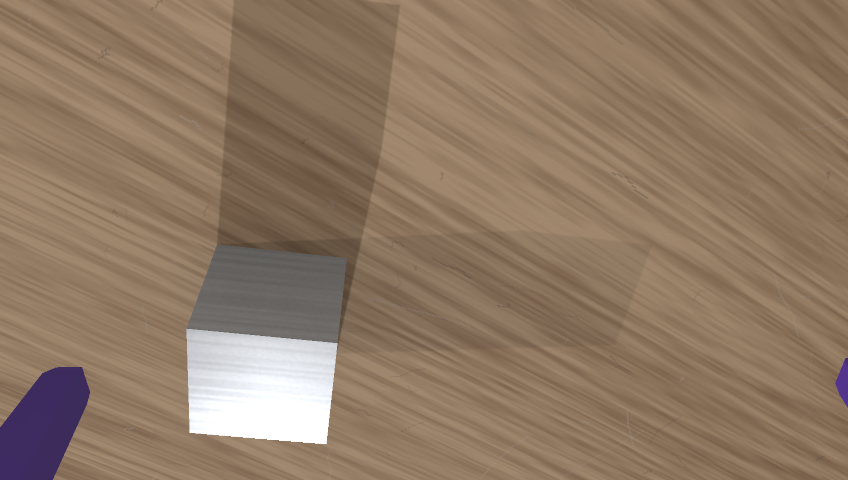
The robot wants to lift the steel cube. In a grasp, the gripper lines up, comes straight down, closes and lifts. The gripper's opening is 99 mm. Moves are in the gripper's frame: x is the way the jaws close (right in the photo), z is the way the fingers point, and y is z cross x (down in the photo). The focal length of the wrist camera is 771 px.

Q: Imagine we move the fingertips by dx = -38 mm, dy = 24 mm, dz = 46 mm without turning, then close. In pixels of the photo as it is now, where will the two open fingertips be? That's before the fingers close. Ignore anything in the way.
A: (0, 306) and (504, 301)

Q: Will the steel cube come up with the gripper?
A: Yes

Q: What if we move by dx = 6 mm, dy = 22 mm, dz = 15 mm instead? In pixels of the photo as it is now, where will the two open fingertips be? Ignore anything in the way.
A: (189, 410) and (794, 402)
